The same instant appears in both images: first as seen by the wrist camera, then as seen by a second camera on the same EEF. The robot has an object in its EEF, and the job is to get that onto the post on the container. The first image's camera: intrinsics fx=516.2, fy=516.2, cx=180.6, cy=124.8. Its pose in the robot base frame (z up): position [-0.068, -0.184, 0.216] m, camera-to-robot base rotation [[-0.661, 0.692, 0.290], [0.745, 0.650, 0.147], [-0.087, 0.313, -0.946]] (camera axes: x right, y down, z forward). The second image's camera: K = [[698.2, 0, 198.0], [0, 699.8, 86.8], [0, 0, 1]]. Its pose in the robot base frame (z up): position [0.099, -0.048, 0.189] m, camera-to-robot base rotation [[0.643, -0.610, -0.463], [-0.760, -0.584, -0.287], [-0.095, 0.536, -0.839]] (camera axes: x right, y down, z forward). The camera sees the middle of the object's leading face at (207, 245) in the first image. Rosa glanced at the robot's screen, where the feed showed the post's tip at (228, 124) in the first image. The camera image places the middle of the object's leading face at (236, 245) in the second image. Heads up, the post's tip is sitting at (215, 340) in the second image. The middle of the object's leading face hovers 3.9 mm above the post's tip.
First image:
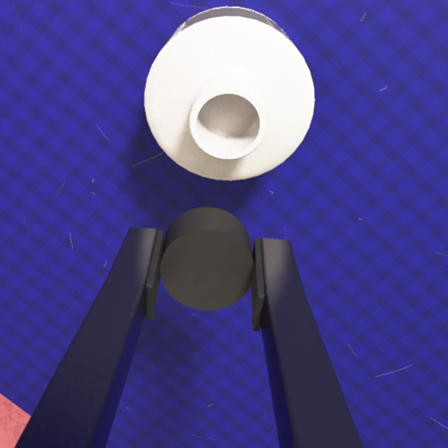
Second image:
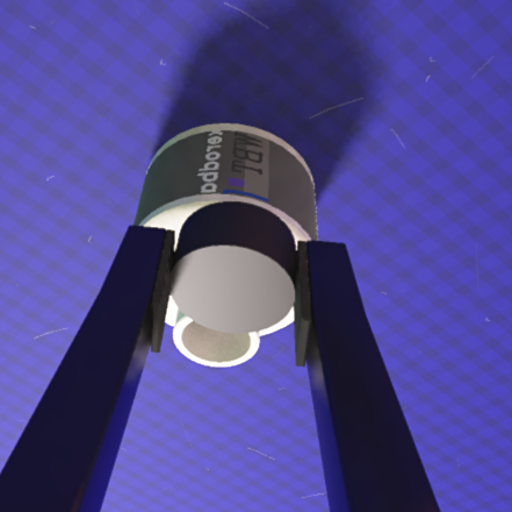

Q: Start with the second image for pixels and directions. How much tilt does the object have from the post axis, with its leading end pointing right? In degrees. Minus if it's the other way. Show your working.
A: Leading end at (236, 245)
10 mm back along its center line: (232, 276)
If it were straight, that would be at (234, 276)
The difference has a component of 1.7 px left
At about 4.34 px/mm, that's 1.7 / 4.34 = 0.4 mm
Its rear end leans asin(0.4 / 10) = 2° that way, so its leading end points right
Answer: 2

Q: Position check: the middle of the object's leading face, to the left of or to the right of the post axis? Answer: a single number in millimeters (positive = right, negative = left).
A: 3.4

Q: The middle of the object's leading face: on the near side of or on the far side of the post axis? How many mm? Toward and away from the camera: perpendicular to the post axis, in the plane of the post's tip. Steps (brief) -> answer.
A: The second image: leading end at (236, 245), post at (215, 340)
The first image: leading end at (207, 245), post at (228, 124)
Let g be the gap along the axis, d the offset away from the second image's camera, and s the offset to the right in the second image
s ≈ 3.4 mm
In the second image it looks -22.1 mm out along the axis: 0.79 g + 0.61 d - 0.01 s = -22.1
In the first image it looks 40.1 mm out along the axis: 0.31 g - 0.95 d - 0.08 s = 40.1
Solving: g = 3.9 mm, d = -41.2 mm
Answer: 41.2 mm to the near side
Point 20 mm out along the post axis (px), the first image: (228, 146)
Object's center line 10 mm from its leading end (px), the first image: (207, 262)
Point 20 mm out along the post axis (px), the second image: (210, 405)
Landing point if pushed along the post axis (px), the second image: (237, 233)
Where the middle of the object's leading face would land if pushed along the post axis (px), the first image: (207, 239)

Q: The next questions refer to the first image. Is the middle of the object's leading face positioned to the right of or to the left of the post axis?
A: Left

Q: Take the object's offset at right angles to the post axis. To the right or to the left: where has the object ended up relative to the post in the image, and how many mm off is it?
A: To the left, 4.8 mm

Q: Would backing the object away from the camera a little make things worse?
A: Yes

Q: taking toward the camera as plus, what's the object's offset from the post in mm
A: -41.2 mm
